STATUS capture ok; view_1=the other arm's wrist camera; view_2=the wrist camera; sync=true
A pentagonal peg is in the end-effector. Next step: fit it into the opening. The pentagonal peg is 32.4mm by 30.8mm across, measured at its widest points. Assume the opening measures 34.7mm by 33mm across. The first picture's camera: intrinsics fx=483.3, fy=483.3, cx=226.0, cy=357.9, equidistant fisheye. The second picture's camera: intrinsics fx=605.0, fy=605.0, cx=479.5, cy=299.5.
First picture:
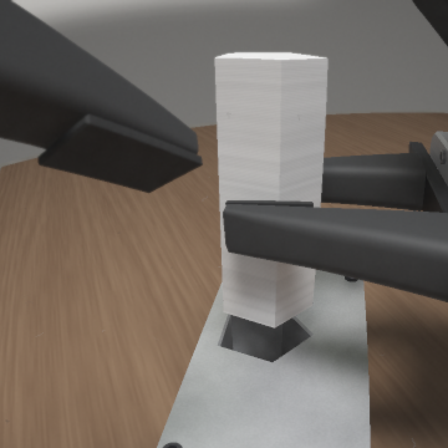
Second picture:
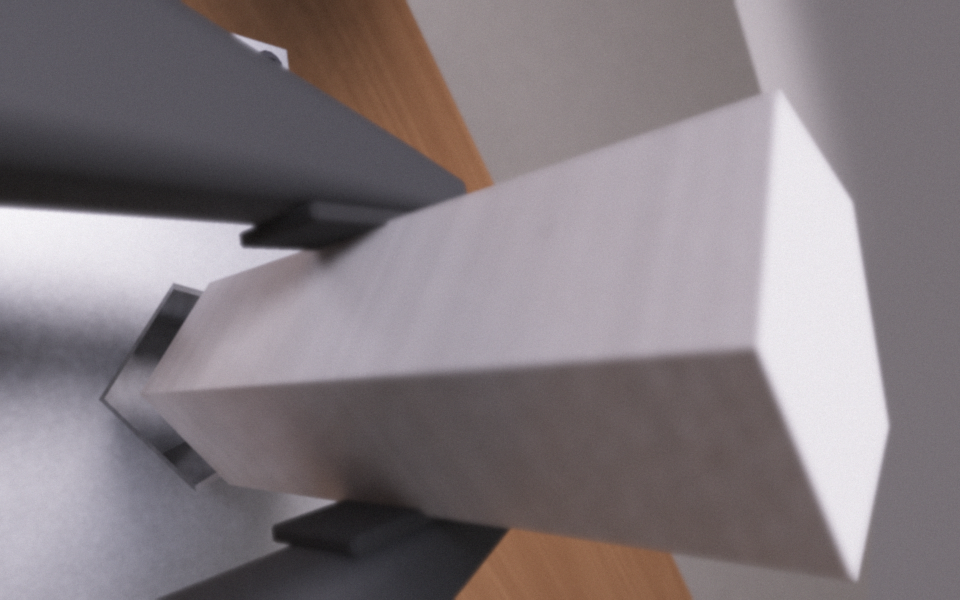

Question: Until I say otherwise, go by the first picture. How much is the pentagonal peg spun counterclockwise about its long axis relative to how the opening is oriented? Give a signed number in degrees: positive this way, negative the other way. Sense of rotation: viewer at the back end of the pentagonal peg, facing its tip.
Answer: -1
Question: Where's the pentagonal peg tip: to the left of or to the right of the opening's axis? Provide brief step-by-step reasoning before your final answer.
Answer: Tip at [266, 300], opening at [263, 330]
Gap along the axis ≈ 13.6 mm
Pushed straight in, it lands at [266, 330]
Its miss has a component of 2.9 px right
Scale that way ≈ 2.61 px/mm
Offset = 2.9 / 2.61 = 1.1 mm
Final answer: right
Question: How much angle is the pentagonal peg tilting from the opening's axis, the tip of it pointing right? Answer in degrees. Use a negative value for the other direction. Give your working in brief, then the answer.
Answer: Tip at [266, 300]
50 mm back along its center line: [268, 168]
If it were straight, that would be at [263, 169]
The difference has a component of 4.8 px right
At about 3.18 px/mm, that's 4.8 / 3.18 = 1.5 mm
Its back end leans asin(1.5 / 50) = 2° that way, so its tip points left
Final answer: -2
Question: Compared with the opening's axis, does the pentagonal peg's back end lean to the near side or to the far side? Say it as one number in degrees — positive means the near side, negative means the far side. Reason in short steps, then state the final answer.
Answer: If it were straight, the pentagonal peg would be seen about 57° from end-on
It's seen about 57° from end-on
Its back end leans 57 - 57 = 0°
Final answer: 0
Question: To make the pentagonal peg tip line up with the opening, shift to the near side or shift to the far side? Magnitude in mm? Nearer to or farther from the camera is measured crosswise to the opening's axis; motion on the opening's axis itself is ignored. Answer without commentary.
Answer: far side, 0.1 mm
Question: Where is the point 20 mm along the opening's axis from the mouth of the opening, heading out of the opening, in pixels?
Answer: [262, 285]
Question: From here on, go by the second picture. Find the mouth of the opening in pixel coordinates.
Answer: [217, 381]
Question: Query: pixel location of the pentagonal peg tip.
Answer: [250, 378]
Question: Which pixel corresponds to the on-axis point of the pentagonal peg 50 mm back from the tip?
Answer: [468, 357]
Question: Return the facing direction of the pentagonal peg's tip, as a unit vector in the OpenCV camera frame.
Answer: [-0.74, 0.13, 0.66]
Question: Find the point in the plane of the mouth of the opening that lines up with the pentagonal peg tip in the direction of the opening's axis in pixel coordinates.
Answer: [211, 382]
